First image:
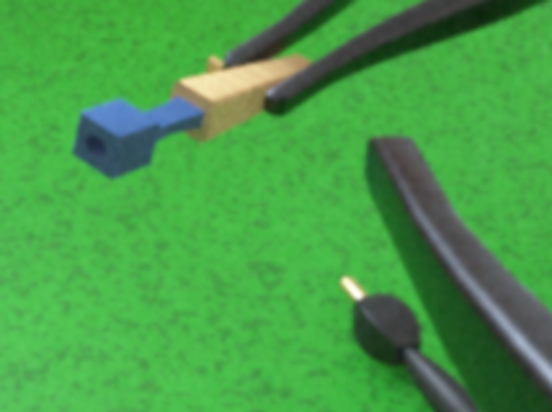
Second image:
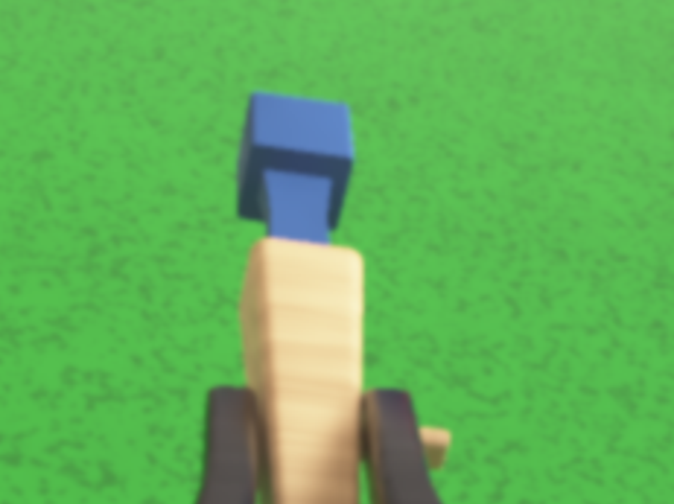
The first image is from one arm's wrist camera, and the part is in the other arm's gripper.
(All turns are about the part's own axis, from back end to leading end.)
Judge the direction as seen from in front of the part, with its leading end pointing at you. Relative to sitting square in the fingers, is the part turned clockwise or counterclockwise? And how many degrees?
counterclockwise, 9 degrees
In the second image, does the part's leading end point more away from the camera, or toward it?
away
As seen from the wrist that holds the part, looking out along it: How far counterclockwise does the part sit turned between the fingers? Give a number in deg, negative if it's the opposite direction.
-9
